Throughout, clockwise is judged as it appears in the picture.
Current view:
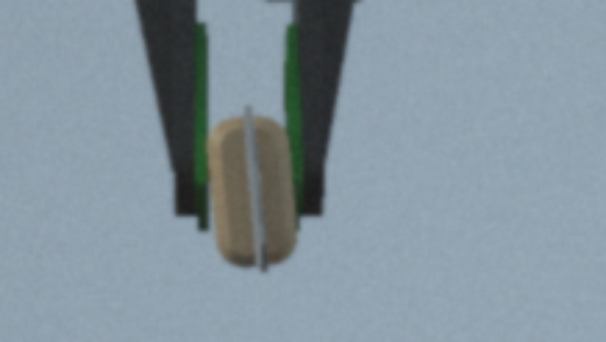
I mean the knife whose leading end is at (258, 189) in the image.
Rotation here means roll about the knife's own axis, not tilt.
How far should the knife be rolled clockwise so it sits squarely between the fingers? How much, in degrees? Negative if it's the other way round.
4.8

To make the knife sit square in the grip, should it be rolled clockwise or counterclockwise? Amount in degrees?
4.8 degrees clockwise
